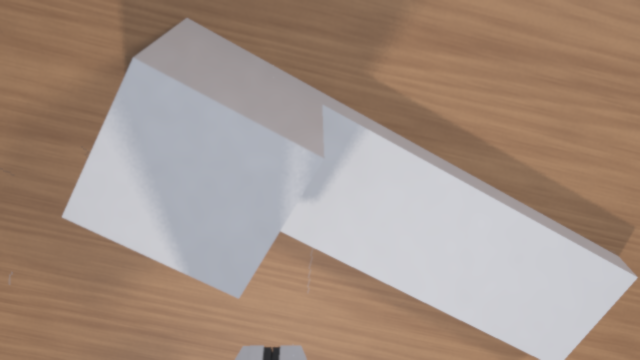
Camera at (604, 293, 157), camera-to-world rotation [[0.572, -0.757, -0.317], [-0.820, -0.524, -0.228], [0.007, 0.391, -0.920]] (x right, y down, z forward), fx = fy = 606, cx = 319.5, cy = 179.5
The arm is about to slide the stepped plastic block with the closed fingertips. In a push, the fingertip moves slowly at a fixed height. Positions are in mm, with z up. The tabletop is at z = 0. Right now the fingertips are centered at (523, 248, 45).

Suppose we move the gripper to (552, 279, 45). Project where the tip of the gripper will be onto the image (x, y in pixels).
(227, 195)

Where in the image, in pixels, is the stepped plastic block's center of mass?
(312, 185)

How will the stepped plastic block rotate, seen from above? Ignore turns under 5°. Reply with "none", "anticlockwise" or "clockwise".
clockwise

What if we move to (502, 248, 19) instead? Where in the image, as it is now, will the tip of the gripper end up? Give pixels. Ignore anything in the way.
(239, 345)
